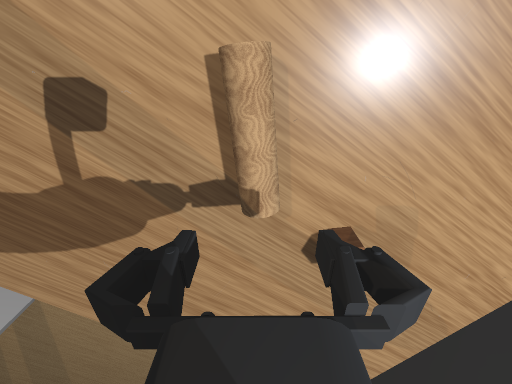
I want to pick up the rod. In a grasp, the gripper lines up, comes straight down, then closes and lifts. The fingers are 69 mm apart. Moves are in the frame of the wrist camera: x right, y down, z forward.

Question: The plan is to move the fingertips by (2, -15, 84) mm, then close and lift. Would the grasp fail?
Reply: Yes

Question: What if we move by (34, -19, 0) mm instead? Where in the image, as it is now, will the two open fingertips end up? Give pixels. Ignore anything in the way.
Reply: (256, 211) and (374, 211)

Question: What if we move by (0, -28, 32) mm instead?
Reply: (209, 195) and (304, 194)

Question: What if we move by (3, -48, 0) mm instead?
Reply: (203, 160) and (321, 159)

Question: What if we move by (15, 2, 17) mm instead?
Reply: (227, 240) and (332, 240)
